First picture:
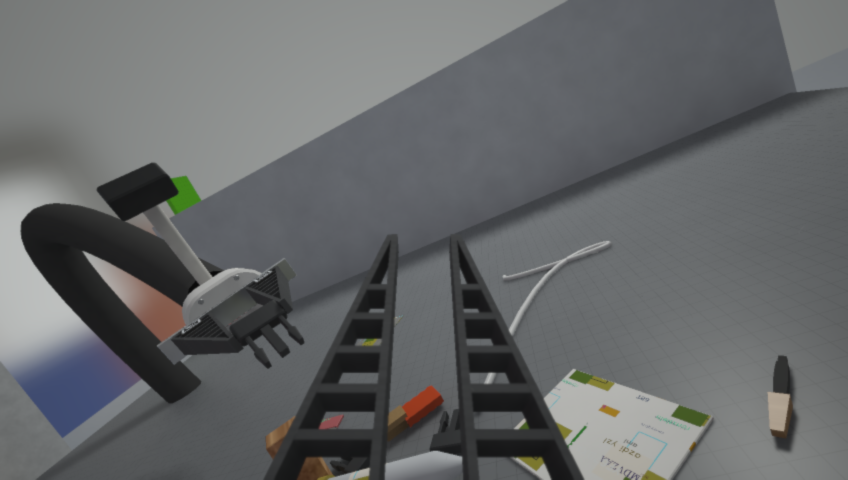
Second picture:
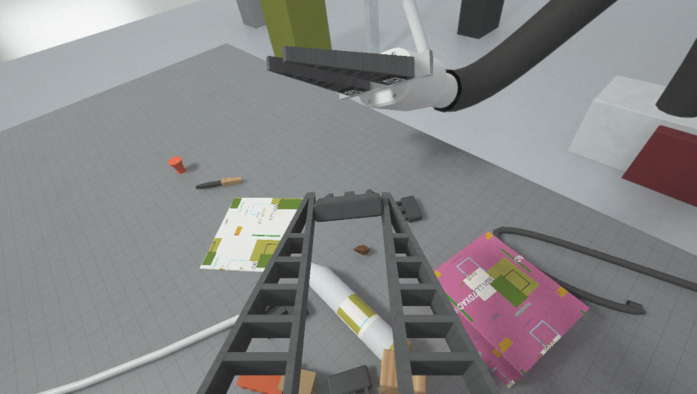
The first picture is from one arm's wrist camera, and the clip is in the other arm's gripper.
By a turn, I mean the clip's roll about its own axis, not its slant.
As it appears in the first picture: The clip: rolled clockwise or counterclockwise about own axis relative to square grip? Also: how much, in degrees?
Clockwise, 6°
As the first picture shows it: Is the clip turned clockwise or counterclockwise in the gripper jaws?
Clockwise
